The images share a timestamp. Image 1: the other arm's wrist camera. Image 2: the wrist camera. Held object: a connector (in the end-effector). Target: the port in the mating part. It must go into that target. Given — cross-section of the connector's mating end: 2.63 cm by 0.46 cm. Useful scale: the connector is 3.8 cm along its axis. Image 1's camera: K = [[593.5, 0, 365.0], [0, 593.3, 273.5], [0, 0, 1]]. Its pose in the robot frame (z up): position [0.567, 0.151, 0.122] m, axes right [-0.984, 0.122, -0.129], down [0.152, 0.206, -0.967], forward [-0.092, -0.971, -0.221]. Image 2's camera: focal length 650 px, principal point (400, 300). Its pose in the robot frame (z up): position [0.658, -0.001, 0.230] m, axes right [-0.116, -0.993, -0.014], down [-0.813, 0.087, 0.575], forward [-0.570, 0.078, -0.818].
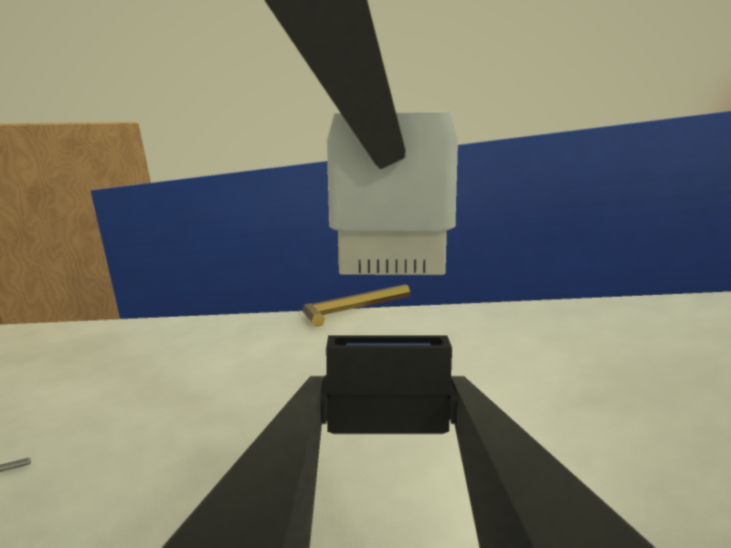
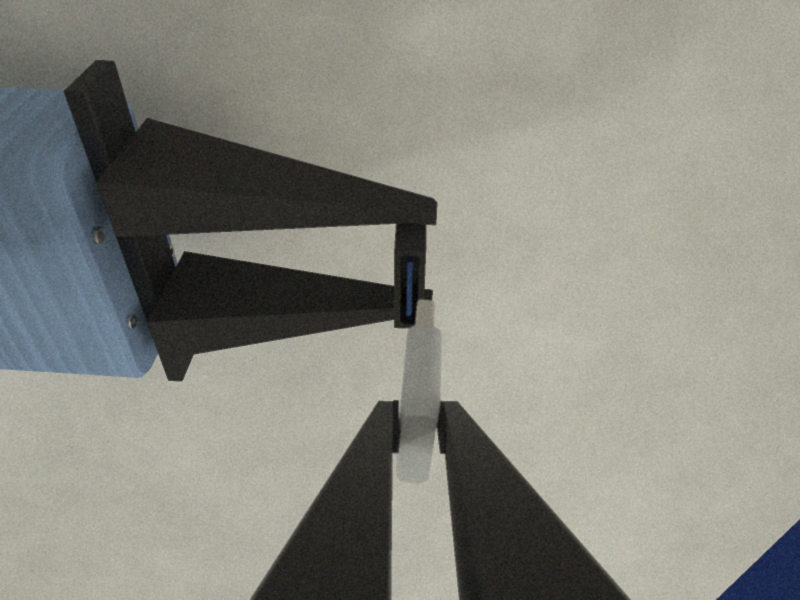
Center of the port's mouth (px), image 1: (388, 341)
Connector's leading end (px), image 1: (391, 272)
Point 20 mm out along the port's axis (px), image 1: (389, 263)
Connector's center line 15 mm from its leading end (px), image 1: (391, 212)
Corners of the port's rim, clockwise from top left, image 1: (334, 337), (441, 337), (444, 345), (333, 345)
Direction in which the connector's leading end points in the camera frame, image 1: [0.01, 0.96, 0.27]
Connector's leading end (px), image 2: (422, 334)
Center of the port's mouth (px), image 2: (409, 291)
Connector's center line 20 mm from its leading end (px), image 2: (419, 390)
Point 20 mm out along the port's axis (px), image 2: (407, 340)
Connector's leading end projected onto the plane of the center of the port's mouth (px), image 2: (423, 294)
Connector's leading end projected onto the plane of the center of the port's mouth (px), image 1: (391, 335)
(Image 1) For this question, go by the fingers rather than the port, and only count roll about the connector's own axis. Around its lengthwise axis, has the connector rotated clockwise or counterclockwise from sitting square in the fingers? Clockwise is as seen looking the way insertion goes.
Clockwise
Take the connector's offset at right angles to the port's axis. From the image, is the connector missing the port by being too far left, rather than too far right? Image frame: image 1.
No
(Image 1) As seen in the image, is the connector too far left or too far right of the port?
Too far right
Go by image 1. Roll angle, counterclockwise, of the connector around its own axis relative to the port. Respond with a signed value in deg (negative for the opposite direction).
-3
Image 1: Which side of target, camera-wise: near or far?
Far.
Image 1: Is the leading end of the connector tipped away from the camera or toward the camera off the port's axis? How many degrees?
2 degrees away
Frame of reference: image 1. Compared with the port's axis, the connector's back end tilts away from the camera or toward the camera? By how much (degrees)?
2 degrees toward
